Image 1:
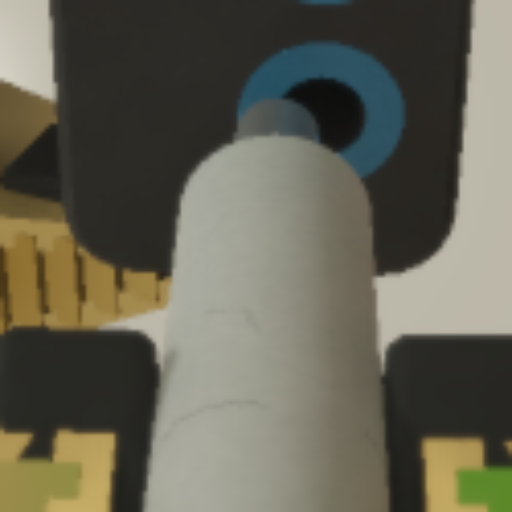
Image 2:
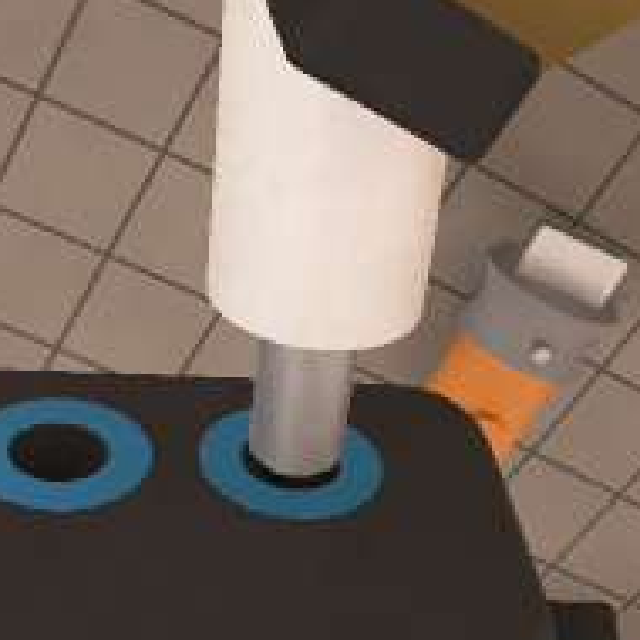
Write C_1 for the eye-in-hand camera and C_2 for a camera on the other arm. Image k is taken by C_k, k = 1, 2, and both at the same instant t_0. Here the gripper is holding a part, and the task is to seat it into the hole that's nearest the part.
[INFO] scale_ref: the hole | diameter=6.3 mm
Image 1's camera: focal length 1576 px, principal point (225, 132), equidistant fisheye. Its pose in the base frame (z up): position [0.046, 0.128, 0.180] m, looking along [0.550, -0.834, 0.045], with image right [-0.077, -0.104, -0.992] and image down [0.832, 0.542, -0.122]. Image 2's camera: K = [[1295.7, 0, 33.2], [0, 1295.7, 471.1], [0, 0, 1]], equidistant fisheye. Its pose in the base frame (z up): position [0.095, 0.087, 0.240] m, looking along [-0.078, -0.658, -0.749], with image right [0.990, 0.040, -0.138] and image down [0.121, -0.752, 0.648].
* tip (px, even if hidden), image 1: (277, 128)
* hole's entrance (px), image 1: (321, 117)
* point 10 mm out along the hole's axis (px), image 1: (323, 197)
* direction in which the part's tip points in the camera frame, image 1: [0.04, -0.50, 0.87]
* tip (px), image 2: (293, 457)
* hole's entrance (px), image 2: (290, 459)
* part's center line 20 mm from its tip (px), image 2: (332, 138)
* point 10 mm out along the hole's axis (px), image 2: (311, 318)
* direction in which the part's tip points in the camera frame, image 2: [0.01, 0.79, 0.61]
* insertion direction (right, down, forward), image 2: [0.00, 0.80, 0.60]
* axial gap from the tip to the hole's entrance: 2 mm
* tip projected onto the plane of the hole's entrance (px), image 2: (288, 489)
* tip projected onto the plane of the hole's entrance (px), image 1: (277, 110)
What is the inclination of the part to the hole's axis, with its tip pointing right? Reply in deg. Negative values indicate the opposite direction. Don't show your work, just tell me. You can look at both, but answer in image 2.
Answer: 1
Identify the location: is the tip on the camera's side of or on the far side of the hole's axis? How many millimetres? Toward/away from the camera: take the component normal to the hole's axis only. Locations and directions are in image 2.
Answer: camera's side, 3 mm
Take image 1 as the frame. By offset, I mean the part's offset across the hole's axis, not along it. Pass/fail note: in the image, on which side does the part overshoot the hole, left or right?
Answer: Left
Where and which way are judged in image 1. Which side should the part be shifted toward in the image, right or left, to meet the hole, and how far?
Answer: Right, 3 mm
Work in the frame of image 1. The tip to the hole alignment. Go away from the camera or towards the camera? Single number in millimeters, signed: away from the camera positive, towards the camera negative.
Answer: 1
